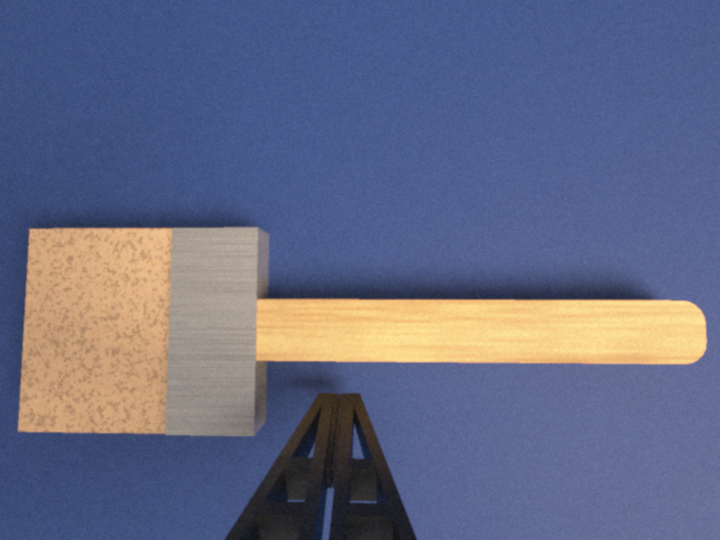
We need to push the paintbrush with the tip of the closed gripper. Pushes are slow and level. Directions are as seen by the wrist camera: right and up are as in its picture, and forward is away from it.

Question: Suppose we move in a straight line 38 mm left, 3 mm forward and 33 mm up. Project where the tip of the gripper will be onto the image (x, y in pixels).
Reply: [218, 292]

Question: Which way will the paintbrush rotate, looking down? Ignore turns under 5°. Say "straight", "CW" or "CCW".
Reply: straight
